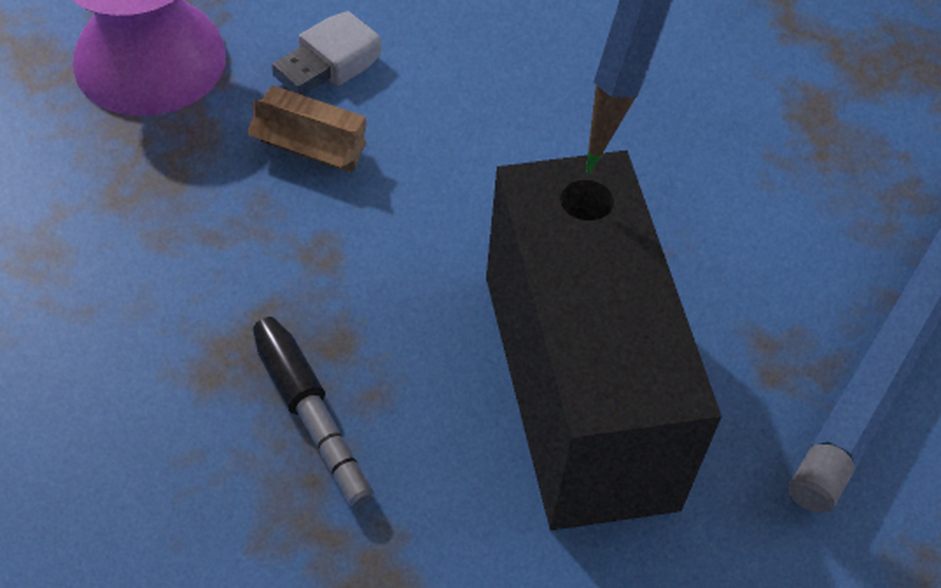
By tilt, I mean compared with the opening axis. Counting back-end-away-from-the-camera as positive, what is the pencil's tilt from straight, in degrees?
8 degrees
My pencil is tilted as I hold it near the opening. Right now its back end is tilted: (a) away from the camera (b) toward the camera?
a
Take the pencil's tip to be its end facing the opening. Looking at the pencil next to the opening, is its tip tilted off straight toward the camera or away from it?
Its tip is tilted off toward the camera.
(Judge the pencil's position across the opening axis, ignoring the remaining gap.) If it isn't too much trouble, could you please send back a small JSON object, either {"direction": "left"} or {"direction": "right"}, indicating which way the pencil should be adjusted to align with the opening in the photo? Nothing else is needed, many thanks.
{"direction": "right"}
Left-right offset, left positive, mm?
0.8 mm
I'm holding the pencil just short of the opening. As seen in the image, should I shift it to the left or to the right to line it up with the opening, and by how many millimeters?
To the right, 0.8 mm
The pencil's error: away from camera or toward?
Away from the camera.
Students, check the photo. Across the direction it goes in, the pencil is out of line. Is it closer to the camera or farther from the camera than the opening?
Farther
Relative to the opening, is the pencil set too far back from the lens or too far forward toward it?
Too far back from the lens, 1.2 mm.
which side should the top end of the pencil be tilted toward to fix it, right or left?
left
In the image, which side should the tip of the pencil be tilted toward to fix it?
Right
